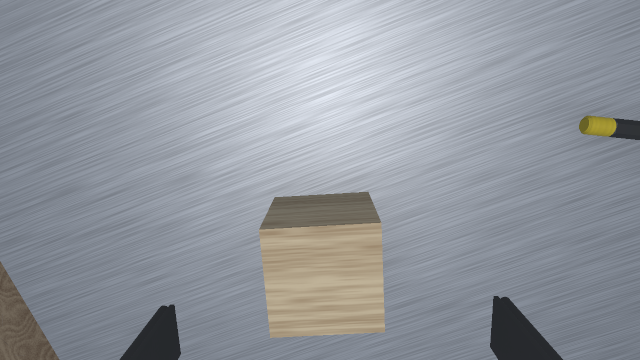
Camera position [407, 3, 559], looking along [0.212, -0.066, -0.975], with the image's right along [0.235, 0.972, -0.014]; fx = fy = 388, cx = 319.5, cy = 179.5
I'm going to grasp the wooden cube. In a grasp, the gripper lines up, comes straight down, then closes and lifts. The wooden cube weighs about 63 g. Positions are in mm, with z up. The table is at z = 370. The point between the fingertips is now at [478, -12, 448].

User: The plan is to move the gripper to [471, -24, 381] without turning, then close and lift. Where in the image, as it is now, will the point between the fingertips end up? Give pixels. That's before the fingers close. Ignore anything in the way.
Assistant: [302, 237]

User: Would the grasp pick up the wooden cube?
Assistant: Yes.

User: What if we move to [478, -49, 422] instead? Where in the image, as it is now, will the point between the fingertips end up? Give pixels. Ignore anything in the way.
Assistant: [240, 305]

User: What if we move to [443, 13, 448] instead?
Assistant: [387, 206]

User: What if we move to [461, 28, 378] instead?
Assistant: [403, 191]

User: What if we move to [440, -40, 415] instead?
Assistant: [238, 203]
